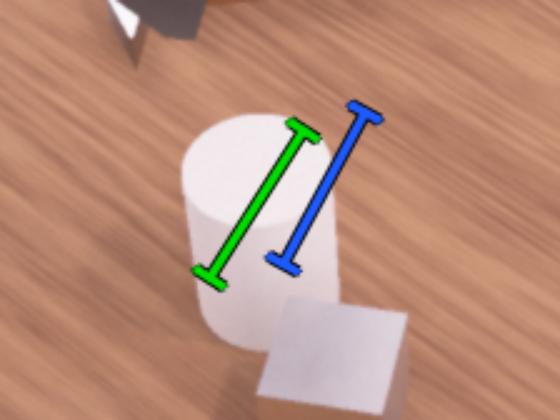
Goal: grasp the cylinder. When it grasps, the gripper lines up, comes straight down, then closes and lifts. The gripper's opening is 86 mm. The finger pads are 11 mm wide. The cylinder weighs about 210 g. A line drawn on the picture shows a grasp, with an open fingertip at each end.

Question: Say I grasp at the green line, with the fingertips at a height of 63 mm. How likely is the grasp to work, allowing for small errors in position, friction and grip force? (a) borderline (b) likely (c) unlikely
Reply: b
